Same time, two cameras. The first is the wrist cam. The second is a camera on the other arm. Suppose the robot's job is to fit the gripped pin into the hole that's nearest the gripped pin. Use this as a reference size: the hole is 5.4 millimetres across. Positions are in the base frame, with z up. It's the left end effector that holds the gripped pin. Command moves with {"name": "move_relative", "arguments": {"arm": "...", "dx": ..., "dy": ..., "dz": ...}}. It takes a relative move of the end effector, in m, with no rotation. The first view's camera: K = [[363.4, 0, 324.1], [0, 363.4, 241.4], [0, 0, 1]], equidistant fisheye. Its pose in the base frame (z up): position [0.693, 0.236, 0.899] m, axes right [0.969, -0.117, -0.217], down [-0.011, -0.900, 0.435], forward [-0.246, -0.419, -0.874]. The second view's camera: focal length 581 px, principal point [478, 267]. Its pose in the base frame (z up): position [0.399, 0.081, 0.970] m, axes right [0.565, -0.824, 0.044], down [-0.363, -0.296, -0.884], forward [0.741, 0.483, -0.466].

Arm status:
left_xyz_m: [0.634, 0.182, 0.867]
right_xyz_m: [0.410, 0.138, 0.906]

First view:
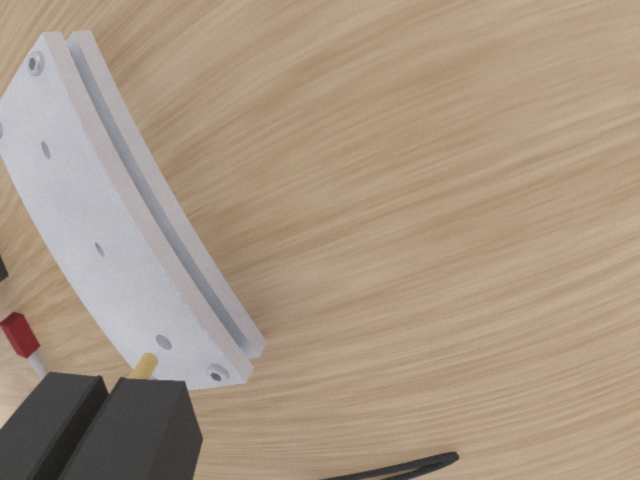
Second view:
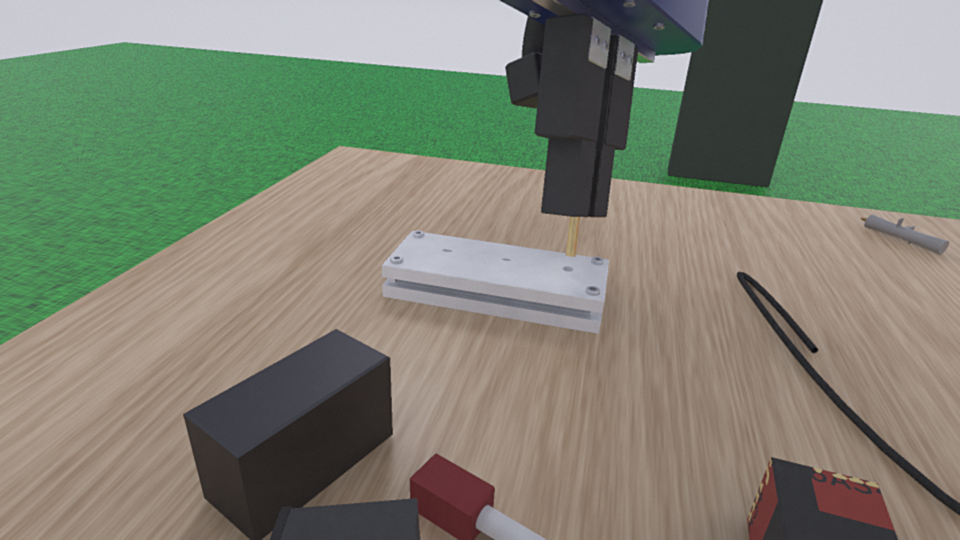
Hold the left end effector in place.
{"name": "move_relative", "arguments": {"arm": "left", "dx": 0.000, "dy": 0.000, "dz": 0.000}}
